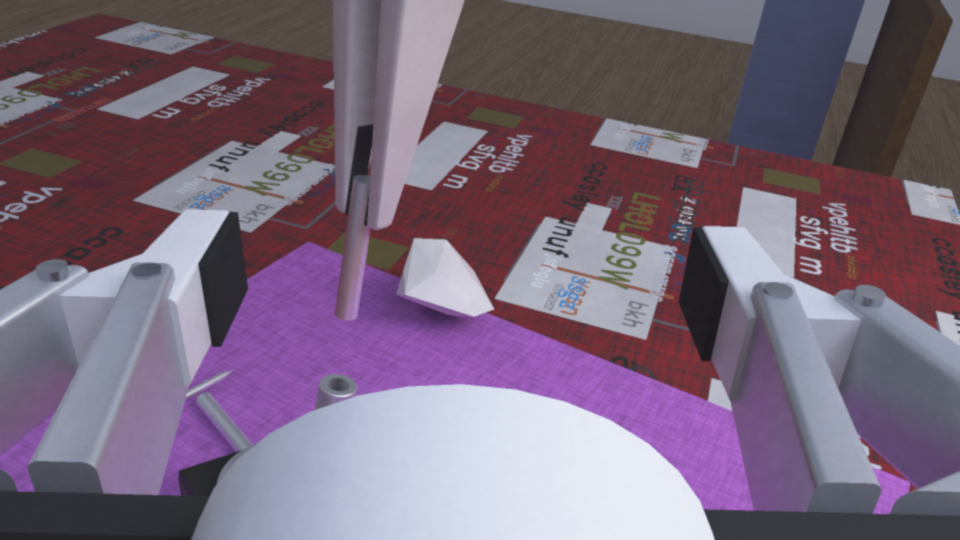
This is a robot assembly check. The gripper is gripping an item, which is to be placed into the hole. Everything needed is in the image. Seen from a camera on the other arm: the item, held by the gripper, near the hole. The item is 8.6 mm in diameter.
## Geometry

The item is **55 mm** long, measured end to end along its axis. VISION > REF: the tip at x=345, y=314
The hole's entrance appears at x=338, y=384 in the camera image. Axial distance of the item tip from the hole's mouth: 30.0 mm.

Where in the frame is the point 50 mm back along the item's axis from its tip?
x=363, y=192
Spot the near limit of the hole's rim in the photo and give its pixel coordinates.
x=337, y=391
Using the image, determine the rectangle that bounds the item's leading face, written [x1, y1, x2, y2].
[334, 309, 357, 320]
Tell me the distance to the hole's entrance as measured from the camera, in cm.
32.2 cm
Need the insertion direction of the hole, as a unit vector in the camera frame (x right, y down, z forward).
[-0.22, 0.88, 0.42]
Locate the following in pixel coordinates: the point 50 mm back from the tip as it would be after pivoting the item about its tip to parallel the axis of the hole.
x=366, y=193
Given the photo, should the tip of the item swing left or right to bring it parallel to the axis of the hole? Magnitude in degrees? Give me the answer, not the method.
left, 1 degree
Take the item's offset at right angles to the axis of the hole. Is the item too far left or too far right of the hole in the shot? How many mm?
Left, 1.7 mm
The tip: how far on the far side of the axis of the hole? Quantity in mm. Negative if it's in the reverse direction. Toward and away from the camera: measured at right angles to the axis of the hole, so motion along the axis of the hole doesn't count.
+3.0
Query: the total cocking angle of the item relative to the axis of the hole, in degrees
1 degree
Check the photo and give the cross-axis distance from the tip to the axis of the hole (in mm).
3.5 mm
